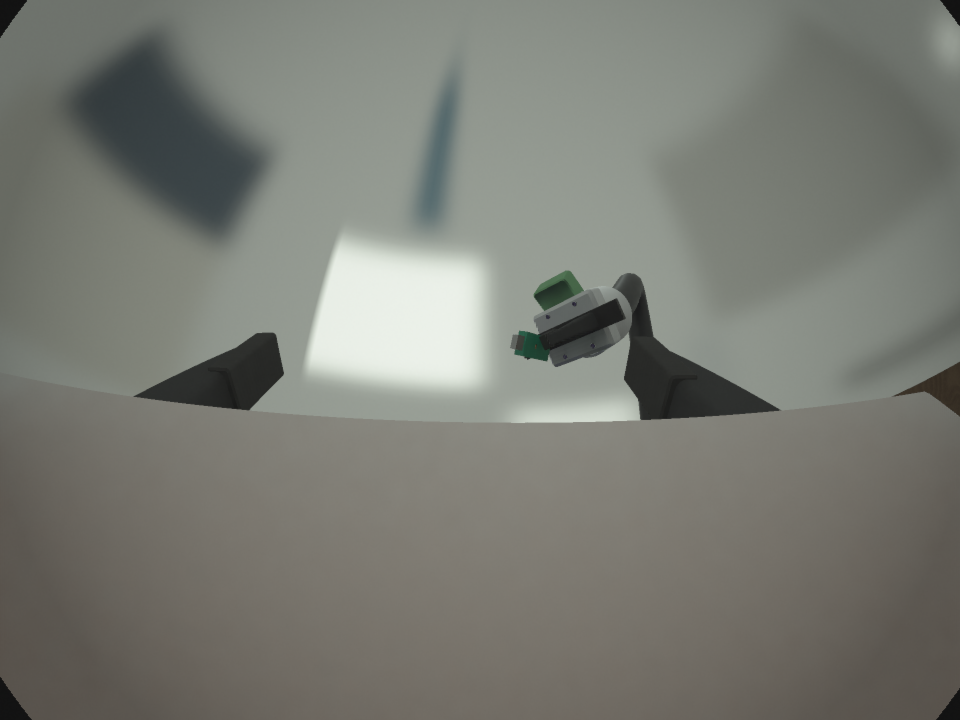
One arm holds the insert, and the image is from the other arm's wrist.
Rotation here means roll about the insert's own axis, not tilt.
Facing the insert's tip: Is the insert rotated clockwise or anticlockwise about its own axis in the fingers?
clockwise
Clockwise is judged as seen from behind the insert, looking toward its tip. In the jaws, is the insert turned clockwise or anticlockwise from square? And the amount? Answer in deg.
26° anticlockwise
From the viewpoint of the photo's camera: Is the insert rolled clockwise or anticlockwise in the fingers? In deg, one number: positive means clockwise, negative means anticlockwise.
26
